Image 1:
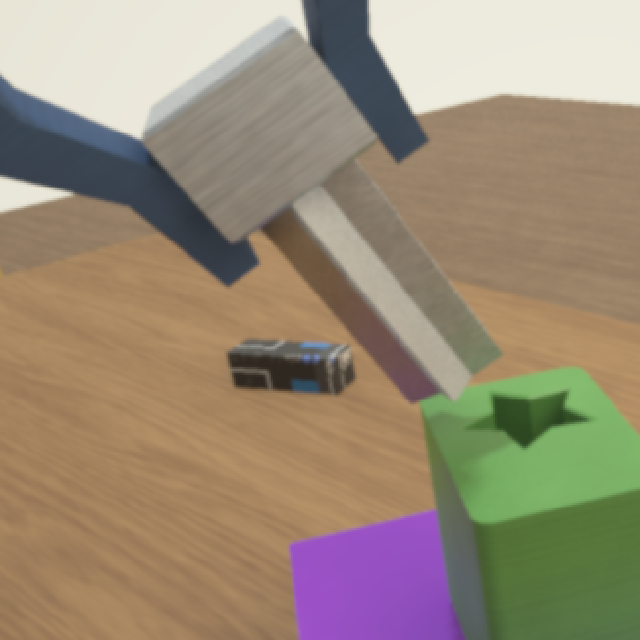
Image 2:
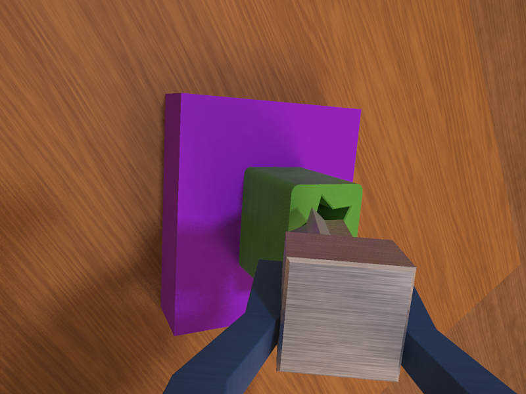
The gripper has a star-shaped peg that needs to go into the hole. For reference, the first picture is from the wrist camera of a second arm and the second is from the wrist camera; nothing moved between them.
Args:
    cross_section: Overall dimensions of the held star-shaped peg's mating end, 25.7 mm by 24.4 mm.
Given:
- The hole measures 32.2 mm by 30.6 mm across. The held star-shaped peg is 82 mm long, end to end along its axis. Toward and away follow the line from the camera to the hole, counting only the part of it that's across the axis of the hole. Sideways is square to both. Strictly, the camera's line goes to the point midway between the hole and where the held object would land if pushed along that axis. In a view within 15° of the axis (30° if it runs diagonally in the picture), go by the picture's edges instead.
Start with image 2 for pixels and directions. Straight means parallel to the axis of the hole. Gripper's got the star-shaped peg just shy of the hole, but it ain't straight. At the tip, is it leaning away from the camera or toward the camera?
Away
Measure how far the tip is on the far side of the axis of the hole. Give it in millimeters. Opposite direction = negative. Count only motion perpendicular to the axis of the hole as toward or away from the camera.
-14.4
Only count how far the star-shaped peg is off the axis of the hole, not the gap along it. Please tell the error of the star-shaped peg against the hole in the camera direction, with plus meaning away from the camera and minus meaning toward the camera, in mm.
-14.4 mm
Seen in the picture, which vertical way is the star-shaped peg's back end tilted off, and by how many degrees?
Down, 12.0°
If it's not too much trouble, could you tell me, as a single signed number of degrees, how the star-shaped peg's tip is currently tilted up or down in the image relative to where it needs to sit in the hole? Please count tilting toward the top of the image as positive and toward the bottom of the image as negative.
+12.0°
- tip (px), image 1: (457, 370)
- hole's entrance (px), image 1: (527, 413)
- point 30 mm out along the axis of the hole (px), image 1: (515, 298)
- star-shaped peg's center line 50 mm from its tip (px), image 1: (321, 200)
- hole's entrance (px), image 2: (327, 226)
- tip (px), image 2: (318, 234)
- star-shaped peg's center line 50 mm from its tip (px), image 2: (330, 276)
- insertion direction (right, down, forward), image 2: [-0.44, -0.21, 0.87]
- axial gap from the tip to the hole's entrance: 14.4 mm
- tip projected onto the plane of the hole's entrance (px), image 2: (302, 225)
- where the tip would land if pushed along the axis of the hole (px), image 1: (465, 424)
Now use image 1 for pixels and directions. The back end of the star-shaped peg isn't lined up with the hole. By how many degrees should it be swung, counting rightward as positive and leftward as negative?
+27.7°
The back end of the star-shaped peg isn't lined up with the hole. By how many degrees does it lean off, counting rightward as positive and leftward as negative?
-27.7°
